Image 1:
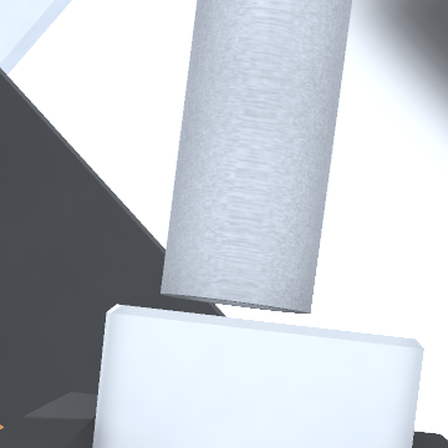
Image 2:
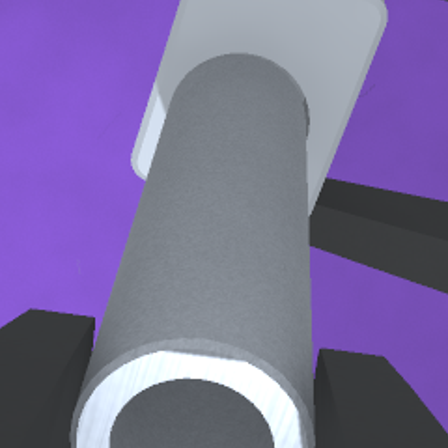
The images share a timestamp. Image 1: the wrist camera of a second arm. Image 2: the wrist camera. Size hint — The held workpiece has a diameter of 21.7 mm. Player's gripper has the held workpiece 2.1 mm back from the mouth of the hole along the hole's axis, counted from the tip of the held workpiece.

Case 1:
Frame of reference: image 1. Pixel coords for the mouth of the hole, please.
(230, 318)
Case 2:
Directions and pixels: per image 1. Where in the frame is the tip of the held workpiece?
(235, 304)
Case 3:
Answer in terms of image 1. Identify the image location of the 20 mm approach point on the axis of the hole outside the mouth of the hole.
(246, 177)
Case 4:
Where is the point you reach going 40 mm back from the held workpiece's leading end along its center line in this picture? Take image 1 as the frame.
(272, 22)
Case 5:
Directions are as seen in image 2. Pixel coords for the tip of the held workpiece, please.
(236, 121)
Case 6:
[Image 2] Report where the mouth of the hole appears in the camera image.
(239, 121)
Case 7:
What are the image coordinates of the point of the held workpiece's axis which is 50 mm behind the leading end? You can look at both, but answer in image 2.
(219, 250)
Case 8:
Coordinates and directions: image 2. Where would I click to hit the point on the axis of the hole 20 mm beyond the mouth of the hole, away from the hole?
(234, 166)
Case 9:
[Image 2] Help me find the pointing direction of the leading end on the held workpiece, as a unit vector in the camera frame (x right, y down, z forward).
[0.04, -0.43, 0.90]
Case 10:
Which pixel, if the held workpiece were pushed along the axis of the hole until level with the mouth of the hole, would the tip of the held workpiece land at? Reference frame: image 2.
(237, 117)
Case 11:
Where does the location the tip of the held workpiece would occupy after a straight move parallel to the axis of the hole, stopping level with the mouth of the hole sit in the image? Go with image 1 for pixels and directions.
(234, 318)
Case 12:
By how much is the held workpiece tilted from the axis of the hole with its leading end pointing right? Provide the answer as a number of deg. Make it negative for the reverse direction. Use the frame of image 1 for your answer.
-0.9
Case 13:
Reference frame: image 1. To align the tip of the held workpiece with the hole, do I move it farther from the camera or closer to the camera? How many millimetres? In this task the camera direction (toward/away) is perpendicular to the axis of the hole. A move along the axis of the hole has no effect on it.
closer, 0.6 mm
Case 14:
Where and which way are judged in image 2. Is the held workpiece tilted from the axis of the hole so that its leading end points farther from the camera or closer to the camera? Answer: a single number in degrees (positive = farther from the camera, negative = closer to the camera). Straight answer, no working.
1.0
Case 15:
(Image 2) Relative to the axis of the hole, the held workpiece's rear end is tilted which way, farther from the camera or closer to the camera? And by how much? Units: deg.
closer, 1.0°
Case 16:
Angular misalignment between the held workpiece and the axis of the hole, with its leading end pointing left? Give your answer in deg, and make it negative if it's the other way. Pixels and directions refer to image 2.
-0.4
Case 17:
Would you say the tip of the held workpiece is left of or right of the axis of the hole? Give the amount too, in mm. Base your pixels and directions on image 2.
left, 0.4 mm
